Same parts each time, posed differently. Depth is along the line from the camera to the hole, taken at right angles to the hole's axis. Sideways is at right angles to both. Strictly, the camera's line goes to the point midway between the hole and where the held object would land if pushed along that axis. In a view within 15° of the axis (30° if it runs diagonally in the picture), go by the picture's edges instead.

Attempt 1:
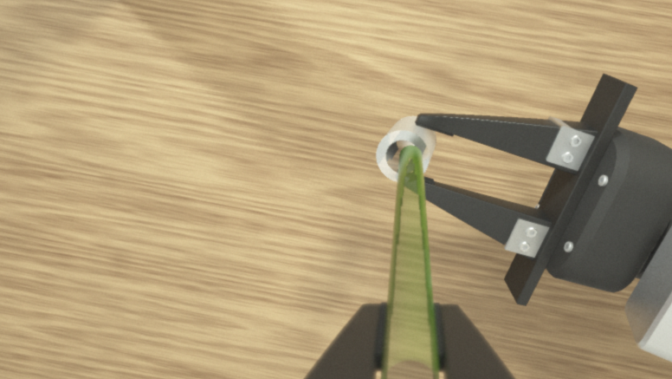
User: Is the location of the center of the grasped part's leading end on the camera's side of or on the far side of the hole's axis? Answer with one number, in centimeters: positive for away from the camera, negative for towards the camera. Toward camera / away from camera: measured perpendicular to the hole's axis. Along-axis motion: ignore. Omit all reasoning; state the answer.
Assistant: -0.29
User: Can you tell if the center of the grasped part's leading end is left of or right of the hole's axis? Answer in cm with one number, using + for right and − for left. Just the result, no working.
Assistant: 0.28
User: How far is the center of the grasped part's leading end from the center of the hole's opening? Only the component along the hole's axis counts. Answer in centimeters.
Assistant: 0.35 cm

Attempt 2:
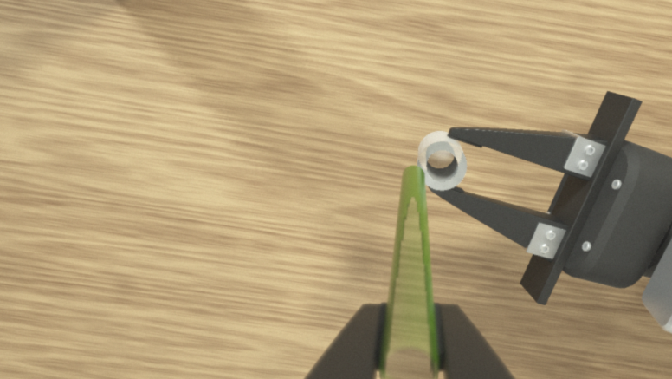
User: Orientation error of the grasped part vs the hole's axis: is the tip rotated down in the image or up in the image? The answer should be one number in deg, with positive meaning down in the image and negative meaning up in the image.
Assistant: 0
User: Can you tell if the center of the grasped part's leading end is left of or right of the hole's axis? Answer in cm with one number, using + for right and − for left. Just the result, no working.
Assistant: -1.26
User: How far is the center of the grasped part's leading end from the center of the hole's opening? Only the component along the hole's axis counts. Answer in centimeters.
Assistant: Hard to tell when looking along the axis: roughly 0.00 to 2.50 cm. A look from the side would settle it.

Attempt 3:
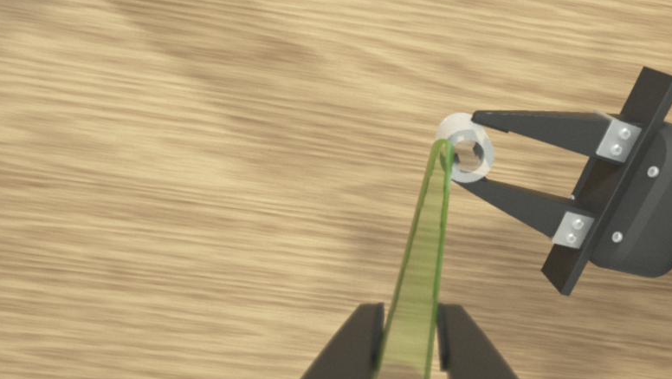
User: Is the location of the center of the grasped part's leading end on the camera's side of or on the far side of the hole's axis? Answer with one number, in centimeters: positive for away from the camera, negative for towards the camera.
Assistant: -0.59
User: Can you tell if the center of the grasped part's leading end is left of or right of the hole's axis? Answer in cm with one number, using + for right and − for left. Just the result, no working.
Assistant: -0.88
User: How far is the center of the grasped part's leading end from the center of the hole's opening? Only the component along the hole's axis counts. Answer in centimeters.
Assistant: 0.14 cm

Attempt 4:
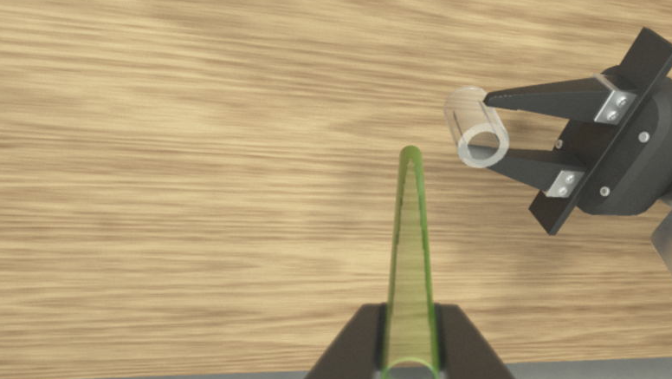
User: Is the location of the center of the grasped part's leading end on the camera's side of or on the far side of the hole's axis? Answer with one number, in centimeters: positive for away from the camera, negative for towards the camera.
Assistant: -1.23
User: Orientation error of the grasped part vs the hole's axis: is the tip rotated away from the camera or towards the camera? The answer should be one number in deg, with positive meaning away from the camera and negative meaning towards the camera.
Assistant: 21
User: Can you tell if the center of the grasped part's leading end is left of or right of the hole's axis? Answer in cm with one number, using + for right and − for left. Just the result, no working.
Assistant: -3.01
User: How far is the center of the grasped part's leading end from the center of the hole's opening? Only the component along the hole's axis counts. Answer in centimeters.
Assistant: 0.72 cm

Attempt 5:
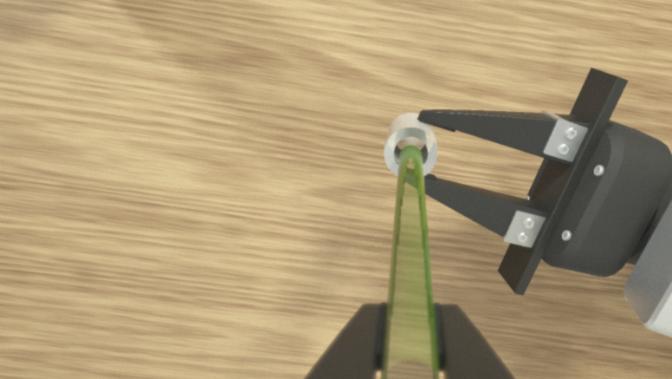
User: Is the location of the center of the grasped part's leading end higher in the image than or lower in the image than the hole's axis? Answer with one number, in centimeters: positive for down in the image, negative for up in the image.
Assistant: 0.00
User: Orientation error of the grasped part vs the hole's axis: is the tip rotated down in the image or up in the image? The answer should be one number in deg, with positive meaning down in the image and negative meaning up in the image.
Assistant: 0
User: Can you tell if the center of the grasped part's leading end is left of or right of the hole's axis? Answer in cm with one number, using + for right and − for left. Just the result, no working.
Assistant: 0.00
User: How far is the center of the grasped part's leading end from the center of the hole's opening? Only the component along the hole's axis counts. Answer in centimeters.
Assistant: Hard to tell when looking along the axis: roughly 0.00 to 0.80 cm. A look from the side would settle it.

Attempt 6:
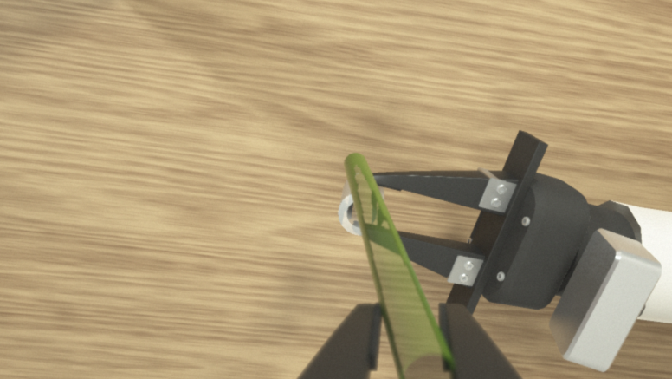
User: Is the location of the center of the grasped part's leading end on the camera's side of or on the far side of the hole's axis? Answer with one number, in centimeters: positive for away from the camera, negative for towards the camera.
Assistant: -3.24
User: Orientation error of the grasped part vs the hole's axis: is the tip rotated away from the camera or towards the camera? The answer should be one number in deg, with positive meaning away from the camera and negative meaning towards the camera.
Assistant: 2
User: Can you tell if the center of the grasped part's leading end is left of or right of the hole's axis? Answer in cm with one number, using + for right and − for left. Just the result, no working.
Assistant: -0.53
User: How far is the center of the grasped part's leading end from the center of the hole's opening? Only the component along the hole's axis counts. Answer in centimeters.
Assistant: 3.04 cm

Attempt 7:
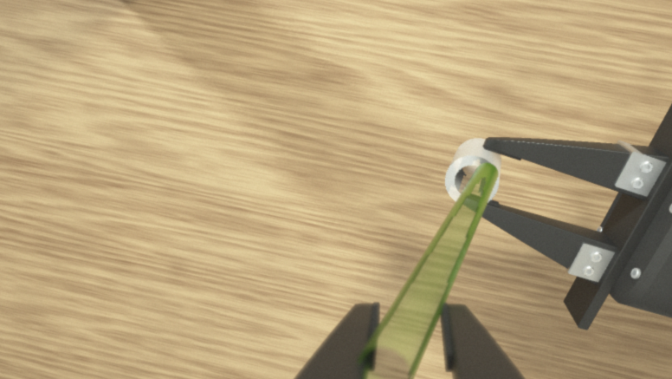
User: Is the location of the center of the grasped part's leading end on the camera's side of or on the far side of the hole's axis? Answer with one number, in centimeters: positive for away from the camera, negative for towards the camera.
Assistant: -0.58
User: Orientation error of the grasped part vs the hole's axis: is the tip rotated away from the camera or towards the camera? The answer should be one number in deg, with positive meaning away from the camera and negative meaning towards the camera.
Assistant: 2
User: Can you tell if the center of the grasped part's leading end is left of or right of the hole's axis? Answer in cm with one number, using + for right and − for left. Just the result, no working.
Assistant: 0.52
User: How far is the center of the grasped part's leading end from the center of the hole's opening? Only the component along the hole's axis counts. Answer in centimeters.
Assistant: 0.39 cm

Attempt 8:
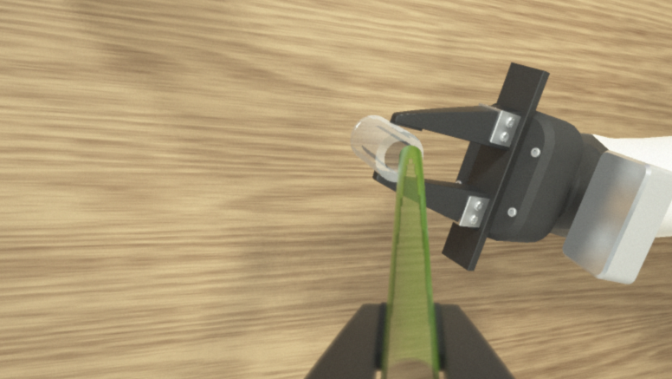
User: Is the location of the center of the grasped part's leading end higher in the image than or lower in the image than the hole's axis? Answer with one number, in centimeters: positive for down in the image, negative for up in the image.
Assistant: -0.35
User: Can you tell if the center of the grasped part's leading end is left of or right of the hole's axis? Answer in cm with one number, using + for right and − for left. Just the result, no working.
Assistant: 0.00
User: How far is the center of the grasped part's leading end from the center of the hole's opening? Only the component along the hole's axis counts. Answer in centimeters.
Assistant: 1.15 cm
